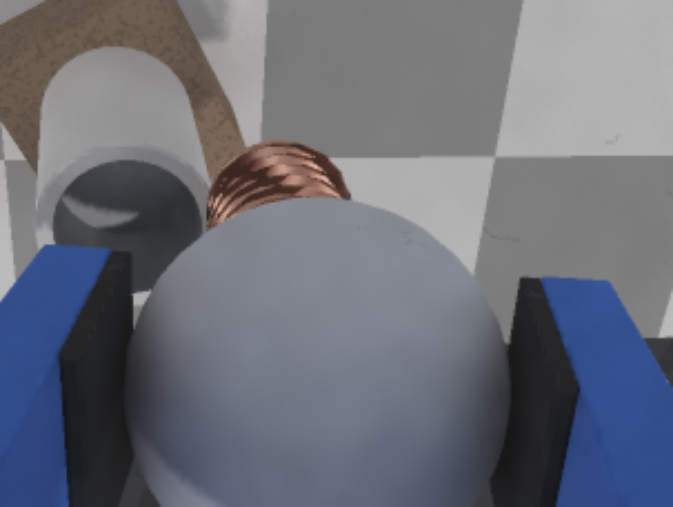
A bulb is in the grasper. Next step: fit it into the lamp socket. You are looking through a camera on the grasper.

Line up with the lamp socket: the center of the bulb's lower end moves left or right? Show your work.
Leading end at (277, 205), lamp socket at (128, 229)
Gap along the axis ≈ 8.5 mm
Pushed straight in, it lands at (266, 175)
Its miss has a component of 146.6 px right
Scale that way ≈ 8.15 px/mm
Offset = 146.6 / 8.15 = 18.0 mm
Final answer: left
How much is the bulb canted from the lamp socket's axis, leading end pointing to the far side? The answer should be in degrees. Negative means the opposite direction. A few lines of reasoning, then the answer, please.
If it were straight, the bulb would be seen about 27° from end-on
It's seen about 26° from end-on
Its back end leans 27 - 26 = 1° to the near side, so its leading end points to the far side
Final answer: 1
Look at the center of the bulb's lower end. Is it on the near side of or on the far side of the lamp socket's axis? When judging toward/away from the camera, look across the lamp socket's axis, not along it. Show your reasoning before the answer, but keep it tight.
Leading end at (277, 205), lamp socket at (128, 229)
Gap along the axis ≈ 8.5 mm
Pushed straight in, it lands at (266, 175)
Its miss has a component of 24.0 px to the near side
Scale that way ≈ 7.43 px/mm
Offset = 24.0 / 7.43 = 3.2 mm
Final answer: near side
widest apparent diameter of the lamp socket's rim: 149 px
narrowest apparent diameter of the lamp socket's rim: 132 px
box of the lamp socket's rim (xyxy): [52, 160, 201, 292]
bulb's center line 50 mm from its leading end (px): (336, 485)
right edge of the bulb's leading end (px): (342, 193)
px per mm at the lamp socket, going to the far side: 7.4
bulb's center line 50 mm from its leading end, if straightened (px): (377, 483)
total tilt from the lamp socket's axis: 4°
